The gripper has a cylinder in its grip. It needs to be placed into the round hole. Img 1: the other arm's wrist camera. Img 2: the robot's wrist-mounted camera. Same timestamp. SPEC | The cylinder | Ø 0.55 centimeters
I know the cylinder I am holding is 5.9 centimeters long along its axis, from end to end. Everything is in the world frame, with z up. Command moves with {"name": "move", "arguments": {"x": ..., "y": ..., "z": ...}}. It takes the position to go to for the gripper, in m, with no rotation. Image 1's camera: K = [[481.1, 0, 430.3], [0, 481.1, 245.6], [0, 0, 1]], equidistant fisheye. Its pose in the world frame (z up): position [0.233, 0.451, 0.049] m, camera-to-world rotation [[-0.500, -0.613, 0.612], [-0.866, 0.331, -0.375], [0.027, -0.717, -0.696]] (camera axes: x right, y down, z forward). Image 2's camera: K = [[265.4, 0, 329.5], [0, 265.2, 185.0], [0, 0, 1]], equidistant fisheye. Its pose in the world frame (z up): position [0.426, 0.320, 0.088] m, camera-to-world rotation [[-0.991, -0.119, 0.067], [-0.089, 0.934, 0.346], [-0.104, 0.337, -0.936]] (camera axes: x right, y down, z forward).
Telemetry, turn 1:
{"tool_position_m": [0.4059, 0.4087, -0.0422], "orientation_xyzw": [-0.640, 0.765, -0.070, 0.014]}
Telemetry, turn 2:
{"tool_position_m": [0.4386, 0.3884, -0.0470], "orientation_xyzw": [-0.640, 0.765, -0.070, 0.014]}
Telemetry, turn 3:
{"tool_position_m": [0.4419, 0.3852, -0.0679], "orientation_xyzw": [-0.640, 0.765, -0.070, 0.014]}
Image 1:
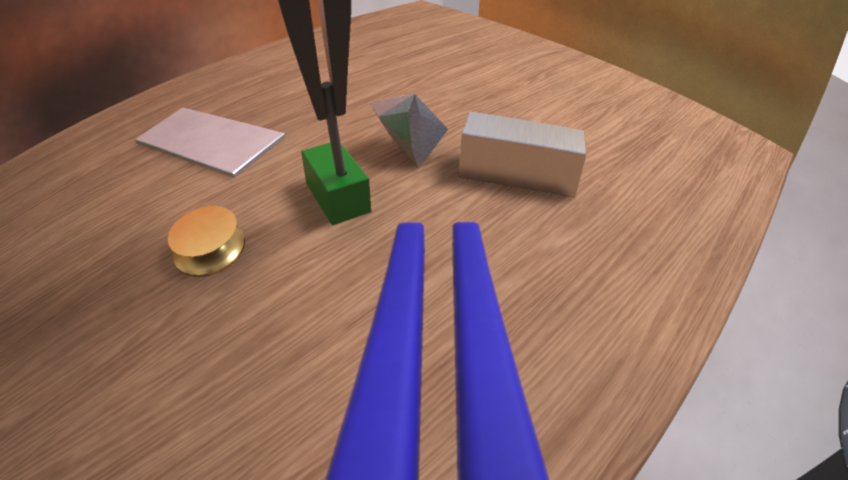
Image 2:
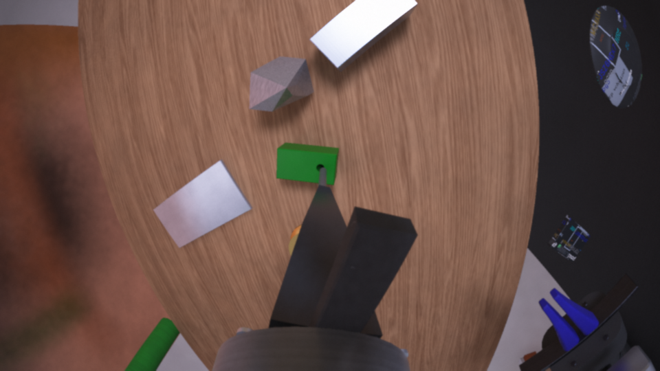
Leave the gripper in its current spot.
{"name": "move", "arguments": {"x": 0.4419, "y": 0.3852, "z": -0.0679}}
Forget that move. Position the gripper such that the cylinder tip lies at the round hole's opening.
{"name": "move", "arguments": {"x": 0.4446, "y": 0.3839, "z": -0.0705}}
